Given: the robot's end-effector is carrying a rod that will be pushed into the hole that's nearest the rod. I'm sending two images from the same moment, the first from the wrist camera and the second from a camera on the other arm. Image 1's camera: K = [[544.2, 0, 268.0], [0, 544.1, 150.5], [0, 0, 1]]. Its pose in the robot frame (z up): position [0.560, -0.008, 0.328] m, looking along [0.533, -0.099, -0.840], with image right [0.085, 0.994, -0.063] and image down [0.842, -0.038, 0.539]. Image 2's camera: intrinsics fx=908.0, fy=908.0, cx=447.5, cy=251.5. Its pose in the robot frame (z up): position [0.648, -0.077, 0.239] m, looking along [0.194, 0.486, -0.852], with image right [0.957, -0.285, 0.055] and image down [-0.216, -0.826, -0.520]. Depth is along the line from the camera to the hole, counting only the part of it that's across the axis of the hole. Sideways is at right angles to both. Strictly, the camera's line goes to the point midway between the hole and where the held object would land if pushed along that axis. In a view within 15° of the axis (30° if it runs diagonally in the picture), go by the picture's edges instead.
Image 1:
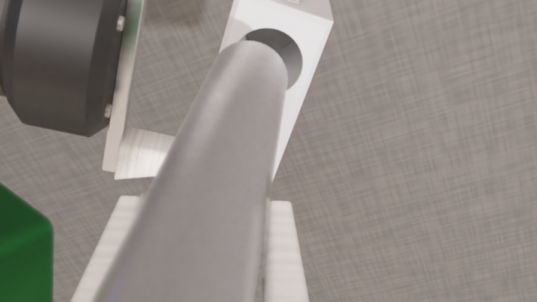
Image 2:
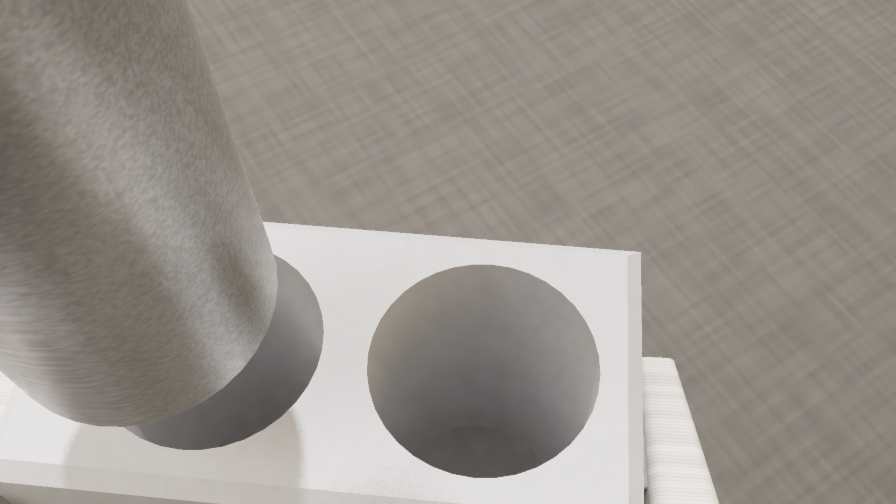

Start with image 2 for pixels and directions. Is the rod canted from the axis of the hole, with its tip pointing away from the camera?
yes

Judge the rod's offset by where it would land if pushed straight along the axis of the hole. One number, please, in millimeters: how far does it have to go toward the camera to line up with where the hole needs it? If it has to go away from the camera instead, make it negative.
-3.9 mm

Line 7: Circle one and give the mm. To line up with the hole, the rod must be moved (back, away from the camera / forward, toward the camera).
Back, away from the camera, 3.9 mm

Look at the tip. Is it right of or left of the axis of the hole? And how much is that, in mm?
left, 3.8 mm
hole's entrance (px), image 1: (267, 63)
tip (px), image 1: (249, 77)
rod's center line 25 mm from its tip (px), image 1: (239, 109)
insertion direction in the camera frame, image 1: [0.04, -0.49, 0.87]
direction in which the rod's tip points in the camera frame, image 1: [0.09, -0.49, 0.87]
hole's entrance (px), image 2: (209, 339)
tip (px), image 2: (139, 293)
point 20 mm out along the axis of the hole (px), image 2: (161, 247)
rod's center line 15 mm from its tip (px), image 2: (82, 208)
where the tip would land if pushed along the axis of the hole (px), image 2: (193, 382)
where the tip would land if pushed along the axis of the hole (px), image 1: (253, 57)

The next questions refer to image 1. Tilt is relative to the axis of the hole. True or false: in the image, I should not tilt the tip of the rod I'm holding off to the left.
False

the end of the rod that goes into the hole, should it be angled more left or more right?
left
